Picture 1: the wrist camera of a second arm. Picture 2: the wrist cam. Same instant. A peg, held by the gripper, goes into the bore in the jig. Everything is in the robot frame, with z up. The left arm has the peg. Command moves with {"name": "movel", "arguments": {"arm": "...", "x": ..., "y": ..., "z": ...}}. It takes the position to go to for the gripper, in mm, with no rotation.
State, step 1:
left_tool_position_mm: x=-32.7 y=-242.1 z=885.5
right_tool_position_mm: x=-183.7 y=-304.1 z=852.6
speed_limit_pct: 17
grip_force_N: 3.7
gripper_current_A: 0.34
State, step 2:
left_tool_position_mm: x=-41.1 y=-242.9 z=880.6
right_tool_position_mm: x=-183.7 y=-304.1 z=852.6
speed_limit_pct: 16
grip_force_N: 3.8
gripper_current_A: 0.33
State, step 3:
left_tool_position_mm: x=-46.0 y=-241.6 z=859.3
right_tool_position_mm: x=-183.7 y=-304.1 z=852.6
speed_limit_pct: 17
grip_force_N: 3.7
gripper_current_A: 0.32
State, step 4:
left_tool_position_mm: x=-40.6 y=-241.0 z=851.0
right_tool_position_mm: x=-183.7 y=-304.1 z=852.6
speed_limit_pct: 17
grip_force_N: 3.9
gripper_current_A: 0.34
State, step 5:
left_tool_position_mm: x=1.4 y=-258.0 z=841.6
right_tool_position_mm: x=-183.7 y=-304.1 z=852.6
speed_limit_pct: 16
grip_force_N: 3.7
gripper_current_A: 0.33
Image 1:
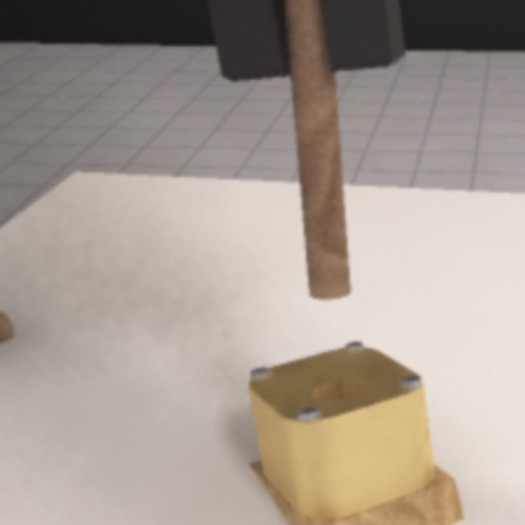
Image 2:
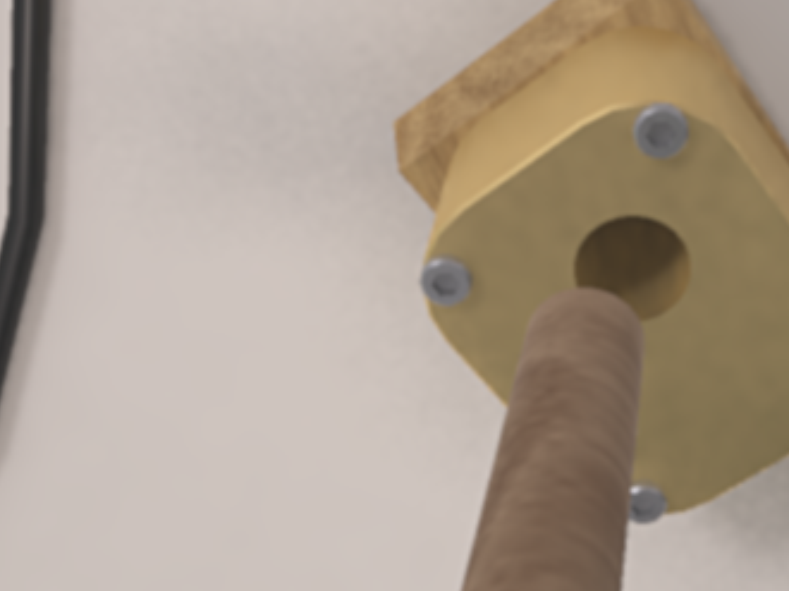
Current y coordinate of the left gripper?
-258.0 mm
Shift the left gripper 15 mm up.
{"name": "movel", "arguments": {"arm": "left", "x": 1.4, "y": -258.0, "z": 856.6}}
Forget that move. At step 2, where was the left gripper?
x=-41.1 y=-242.9 z=880.6
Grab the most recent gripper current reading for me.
0.33 A
